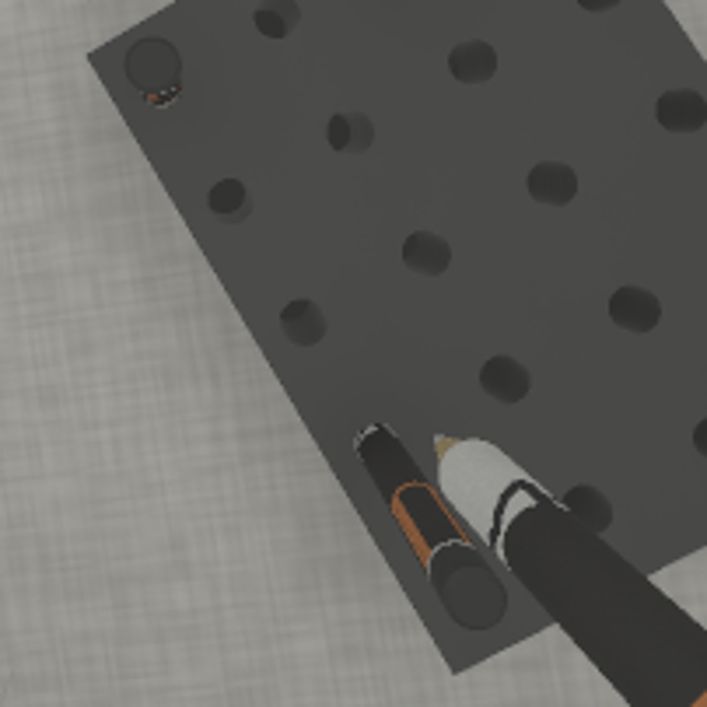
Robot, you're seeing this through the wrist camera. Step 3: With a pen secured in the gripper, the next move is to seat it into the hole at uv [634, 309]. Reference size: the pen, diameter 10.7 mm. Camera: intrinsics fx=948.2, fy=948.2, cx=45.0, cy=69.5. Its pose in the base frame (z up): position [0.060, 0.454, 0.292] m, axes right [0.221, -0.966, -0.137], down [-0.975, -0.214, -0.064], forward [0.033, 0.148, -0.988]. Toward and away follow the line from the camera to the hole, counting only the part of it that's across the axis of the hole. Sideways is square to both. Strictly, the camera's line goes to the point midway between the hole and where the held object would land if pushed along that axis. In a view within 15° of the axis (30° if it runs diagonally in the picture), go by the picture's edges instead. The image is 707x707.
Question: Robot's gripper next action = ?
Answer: Swing the pen's tail end 6 degrees to the near side, pivoting on its leading end. Move the pen 42.1 mm toward the top of the picture and 56.1 mm to the far side. Then push it straight in.

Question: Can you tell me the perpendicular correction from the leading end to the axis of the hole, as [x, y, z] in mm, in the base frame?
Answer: [21.9, -66.6, 0.0]

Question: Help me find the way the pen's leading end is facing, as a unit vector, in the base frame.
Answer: [0.02, 0.10, -0.99]

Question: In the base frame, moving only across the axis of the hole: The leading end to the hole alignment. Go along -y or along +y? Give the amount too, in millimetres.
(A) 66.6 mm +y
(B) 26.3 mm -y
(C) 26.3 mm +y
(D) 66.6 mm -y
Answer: D

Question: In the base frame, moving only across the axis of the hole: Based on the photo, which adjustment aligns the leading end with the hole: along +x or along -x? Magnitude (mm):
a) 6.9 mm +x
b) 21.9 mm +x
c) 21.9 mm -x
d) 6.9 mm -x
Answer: b
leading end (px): (437, 438)
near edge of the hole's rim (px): (611, 295)
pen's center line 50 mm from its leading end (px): (601, 601)
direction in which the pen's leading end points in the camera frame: [0.05, 0.02, 1.00]
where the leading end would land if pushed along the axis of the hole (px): (343, 327)
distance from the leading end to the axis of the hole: 70.1 mm
